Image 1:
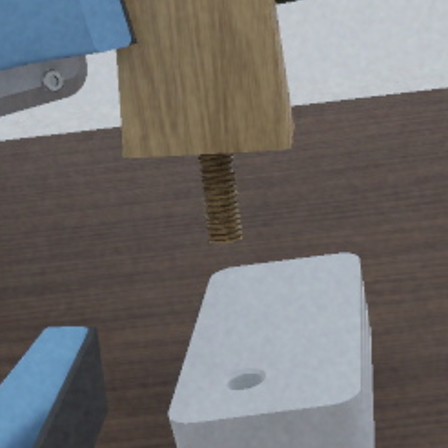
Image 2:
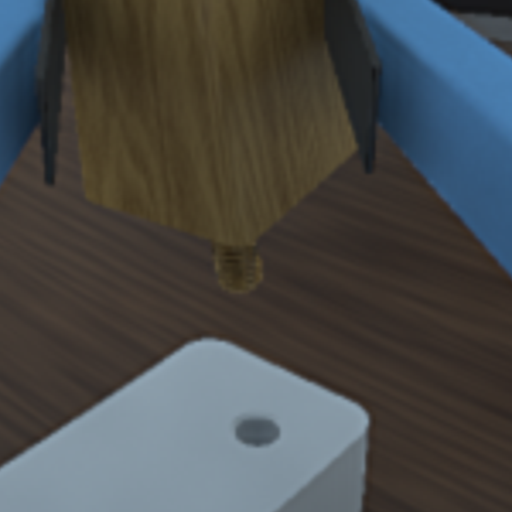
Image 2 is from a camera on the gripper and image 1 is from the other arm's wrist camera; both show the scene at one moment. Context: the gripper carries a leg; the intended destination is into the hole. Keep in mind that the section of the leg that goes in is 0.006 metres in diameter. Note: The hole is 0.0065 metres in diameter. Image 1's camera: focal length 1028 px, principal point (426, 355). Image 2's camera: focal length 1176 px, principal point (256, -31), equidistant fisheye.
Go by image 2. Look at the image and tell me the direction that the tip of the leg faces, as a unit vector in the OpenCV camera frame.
[0.13, 0.93, 0.35]
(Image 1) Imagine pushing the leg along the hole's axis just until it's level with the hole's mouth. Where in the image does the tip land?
(255, 372)
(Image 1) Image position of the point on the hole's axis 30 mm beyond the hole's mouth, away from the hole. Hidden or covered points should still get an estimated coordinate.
(208, 221)
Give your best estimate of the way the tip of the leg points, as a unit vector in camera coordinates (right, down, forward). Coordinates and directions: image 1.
[0.04, 0.93, 0.37]
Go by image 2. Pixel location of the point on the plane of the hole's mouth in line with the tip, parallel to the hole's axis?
(240, 429)
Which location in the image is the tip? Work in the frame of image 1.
(225, 239)
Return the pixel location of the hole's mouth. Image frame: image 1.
(244, 379)
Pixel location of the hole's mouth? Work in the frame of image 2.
(257, 428)
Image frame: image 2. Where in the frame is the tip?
(240, 280)
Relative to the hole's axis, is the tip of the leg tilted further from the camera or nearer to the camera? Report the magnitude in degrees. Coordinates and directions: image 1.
5 degrees nearer
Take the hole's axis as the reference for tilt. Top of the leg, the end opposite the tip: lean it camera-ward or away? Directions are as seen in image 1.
Camera-ward
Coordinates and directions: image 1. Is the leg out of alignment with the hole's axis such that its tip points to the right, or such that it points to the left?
left
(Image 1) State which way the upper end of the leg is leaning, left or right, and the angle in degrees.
Right, 6 degrees
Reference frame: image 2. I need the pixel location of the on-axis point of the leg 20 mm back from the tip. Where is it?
(218, 148)
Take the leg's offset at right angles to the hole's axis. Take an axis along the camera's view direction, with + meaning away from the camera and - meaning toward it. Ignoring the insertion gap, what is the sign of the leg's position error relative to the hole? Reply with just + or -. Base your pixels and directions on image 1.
+
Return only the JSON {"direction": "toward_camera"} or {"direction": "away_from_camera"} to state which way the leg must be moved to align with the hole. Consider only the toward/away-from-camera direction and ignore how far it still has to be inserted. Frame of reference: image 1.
{"direction": "toward_camera"}
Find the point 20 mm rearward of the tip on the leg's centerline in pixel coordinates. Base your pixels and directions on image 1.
(212, 119)
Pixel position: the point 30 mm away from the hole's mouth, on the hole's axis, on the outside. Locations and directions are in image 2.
(259, 252)
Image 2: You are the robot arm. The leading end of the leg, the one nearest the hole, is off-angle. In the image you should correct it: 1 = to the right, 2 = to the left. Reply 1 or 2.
2
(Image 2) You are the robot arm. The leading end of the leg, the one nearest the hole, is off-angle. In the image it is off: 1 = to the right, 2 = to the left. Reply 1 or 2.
1
